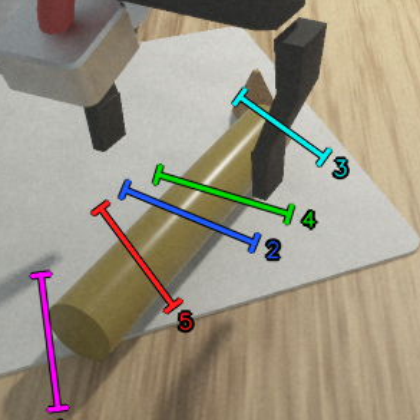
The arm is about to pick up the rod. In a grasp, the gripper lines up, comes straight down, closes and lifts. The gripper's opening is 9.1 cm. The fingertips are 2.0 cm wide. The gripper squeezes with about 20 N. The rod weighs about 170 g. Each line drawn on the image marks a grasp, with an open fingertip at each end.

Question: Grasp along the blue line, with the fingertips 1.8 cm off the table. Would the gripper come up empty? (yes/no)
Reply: no
